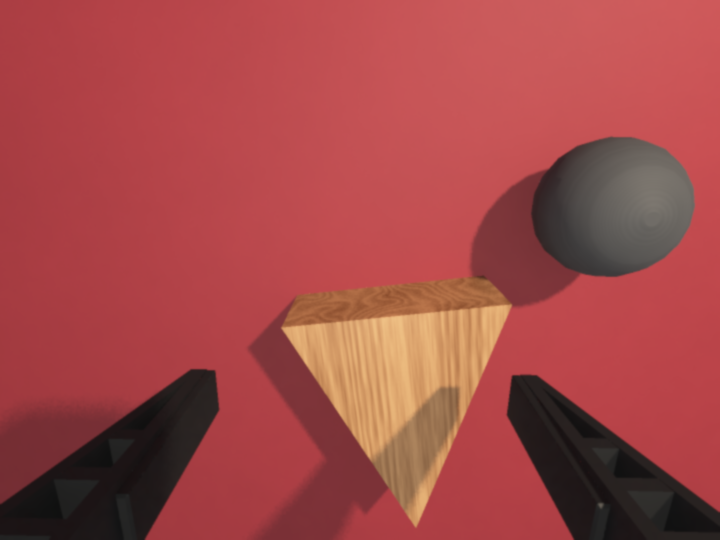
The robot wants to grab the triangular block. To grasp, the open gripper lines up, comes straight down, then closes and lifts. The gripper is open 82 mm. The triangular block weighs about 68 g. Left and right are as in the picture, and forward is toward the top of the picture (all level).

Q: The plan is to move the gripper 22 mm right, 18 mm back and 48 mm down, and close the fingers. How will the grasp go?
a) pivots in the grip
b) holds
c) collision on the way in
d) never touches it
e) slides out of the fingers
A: b

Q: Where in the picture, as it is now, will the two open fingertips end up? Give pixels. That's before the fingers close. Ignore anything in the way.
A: [317, 362] and [518, 365]

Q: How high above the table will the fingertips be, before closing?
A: 10 mm

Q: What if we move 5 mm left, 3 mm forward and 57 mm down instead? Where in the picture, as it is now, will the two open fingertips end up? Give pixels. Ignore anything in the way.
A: [254, 307] and [450, 310]

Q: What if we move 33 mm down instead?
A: [250, 338] and [477, 342]

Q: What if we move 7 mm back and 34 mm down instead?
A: [252, 354] and [474, 358]
